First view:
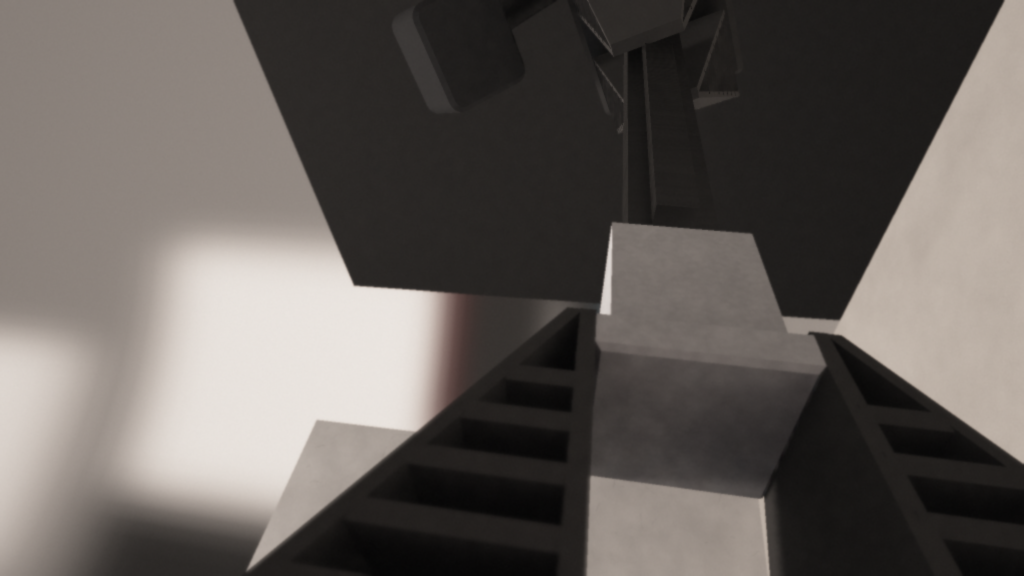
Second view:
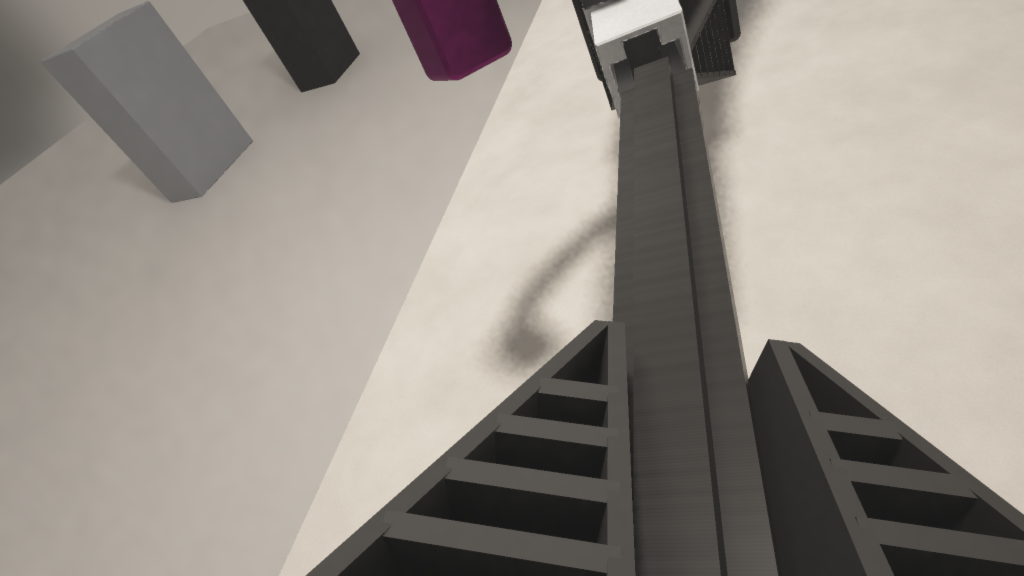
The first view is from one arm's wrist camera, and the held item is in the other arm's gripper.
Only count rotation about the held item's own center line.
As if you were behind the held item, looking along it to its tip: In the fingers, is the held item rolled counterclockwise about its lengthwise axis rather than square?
yes

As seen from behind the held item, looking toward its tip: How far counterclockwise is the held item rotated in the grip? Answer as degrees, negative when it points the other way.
24.4

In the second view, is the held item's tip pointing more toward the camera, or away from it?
away
